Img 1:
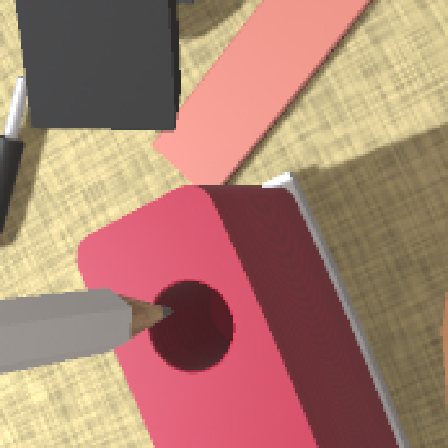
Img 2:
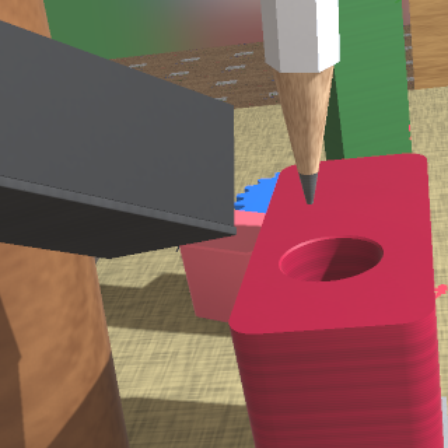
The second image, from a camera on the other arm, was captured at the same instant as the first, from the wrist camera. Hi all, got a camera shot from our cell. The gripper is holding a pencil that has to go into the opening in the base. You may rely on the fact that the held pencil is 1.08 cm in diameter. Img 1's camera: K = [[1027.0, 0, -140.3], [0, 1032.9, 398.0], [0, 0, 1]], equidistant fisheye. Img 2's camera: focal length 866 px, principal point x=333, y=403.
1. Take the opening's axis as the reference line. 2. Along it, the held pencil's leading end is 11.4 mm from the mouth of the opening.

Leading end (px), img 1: x=169, y=310
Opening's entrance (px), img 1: x=190, y=326
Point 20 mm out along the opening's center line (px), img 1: x=152, y=340
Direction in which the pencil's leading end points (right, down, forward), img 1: [0.70, -0.14, 0.70]
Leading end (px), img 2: x=309, y=203
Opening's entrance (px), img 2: x=330, y=257
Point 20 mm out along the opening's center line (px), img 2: x=315, y=141
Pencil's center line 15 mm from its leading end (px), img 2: x=305, y=110
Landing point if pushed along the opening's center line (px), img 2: x=318, y=268
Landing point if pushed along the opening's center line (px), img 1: x=190, y=304

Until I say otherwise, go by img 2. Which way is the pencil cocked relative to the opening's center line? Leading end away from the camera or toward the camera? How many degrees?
5° away

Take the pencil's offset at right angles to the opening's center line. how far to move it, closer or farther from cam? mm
farther, 3.5 mm

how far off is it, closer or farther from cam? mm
closer, 3.5 mm

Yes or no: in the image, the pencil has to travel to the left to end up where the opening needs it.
No

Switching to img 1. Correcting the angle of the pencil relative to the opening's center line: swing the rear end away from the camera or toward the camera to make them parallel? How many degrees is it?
6° toward

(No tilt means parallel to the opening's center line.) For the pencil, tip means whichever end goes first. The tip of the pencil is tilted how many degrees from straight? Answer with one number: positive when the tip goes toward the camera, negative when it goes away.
+6°

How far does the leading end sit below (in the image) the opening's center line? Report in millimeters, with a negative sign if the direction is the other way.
-4.0

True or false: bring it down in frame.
True

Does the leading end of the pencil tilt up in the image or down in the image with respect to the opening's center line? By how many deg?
4° down

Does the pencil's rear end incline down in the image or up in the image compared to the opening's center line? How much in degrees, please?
4° up
